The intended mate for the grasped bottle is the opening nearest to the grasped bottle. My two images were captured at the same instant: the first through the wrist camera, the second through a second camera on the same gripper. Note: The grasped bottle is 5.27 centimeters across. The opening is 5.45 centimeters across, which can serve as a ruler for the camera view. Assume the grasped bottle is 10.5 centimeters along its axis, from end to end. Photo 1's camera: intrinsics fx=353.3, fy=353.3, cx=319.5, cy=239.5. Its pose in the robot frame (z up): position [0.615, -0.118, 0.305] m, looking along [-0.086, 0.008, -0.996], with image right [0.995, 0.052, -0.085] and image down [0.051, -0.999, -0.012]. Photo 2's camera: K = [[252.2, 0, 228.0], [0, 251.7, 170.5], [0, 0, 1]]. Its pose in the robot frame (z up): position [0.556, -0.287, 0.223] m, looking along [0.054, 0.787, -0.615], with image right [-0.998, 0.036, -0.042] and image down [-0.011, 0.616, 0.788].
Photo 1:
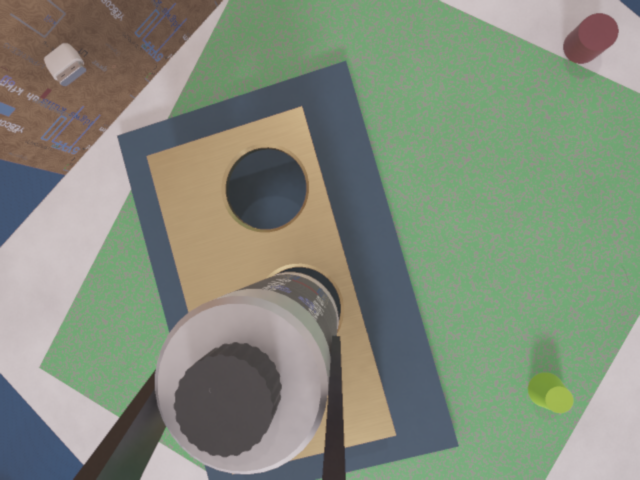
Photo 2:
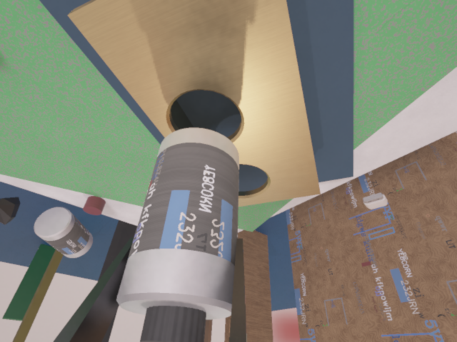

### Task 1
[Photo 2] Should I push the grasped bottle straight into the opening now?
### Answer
Yes. It's lined up and straight, so slide it straight in.

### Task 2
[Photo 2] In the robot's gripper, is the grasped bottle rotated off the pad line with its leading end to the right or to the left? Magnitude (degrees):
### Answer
0.0 degrees

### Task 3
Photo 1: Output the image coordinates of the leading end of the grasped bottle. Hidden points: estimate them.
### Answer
(291, 319)

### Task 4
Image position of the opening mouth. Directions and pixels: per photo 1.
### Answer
(298, 308)

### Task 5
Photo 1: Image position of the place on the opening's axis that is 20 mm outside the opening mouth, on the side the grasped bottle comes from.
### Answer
(293, 315)

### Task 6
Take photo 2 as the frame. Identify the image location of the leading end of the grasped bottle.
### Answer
(200, 155)

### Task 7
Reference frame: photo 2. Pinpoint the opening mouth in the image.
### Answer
(205, 122)

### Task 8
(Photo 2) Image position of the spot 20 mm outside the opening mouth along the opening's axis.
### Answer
(202, 141)

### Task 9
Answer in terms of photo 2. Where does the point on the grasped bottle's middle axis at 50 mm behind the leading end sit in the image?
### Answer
(190, 223)

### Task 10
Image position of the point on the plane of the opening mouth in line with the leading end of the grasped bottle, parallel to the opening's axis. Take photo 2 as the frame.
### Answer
(204, 122)

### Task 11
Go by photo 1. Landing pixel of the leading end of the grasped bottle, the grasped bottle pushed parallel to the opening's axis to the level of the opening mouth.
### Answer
(299, 309)
